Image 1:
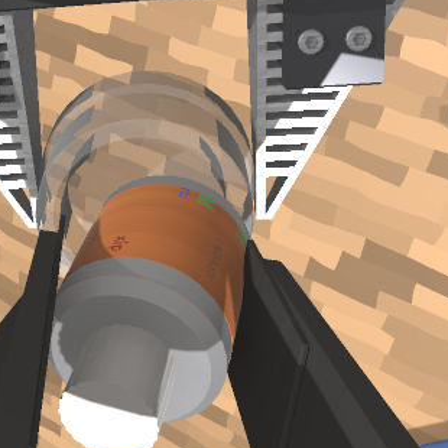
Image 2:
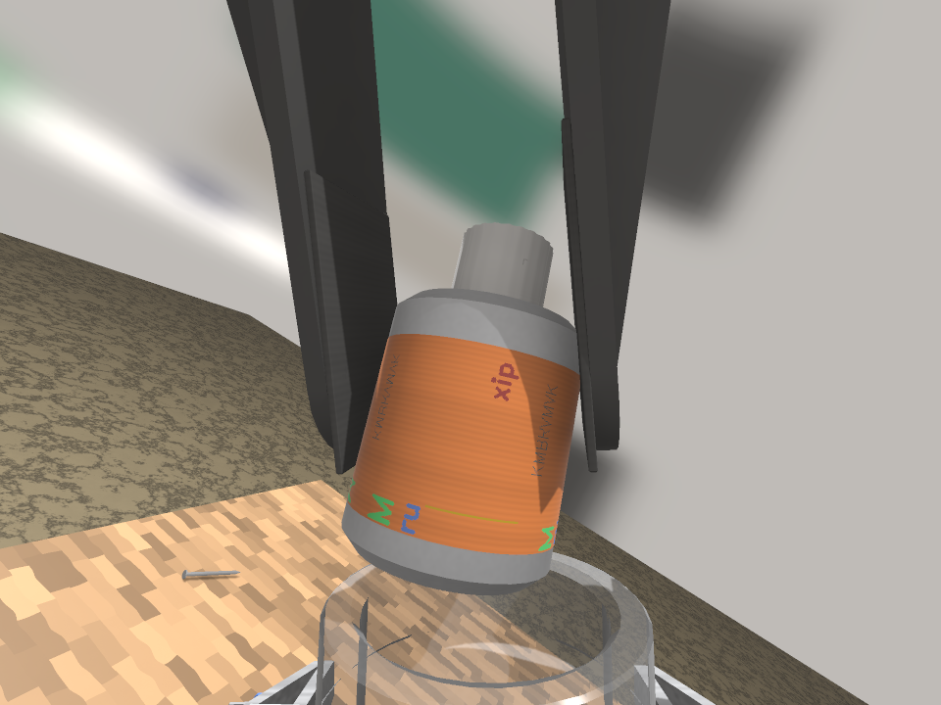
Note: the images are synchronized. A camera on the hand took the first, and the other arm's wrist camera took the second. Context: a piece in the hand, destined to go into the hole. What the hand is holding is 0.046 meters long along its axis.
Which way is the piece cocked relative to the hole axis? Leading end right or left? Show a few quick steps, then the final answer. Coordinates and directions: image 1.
Leading end at [173, 238]
30 mm back along its center line: [134, 345]
If it were straight, that would be at [172, 337]
The difference has a component of 37.3 px left
At about 6.68 px/mm, that's 37.3 / 6.68 = 5.6 mm
Its tail end leans asin(5.6 / 30) = 11° that way, so its leading end points right
=> right
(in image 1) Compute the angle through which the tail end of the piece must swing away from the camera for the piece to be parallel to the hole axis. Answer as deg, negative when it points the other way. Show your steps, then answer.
If it were straight, the piece would be seen about 30° from end-on
It's seen about 35° from end-on
Its tail end leans 35 - 30 = 5° farther from the camera, so its leading end points closer to the camera
=> -5
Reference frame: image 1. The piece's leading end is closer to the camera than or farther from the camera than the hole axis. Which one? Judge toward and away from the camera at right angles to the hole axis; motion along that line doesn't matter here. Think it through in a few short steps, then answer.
Image 1: leading end at [173, 238], hole at [142, 221]
Image 2: leading end at [443, 553], hole at [484, 595]
Let g be the gap along the axis, d the offset away from image 1's camera, and s the offset to the right in image 1
s ≈ 5.8 mm
In image 1 it looks 2.6 mm out along the axis: 0.48 g + 0.88 d - 0.03 s = 2.6
In image 2 it looks 4.7 mm out along the axis: 0.91 g + 0.4 d + 0.03 s = 4.7
Solving: g = 4.7 mm, d = 0.6 mm
=> farther
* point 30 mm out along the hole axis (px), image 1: [135, 313]
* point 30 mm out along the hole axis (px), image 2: [486, 368]
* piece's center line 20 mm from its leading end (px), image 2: [473, 408]
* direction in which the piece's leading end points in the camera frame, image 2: [-0.21, 0.96, -0.18]
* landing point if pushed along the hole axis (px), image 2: [442, 589]
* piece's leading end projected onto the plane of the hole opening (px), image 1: [173, 226]
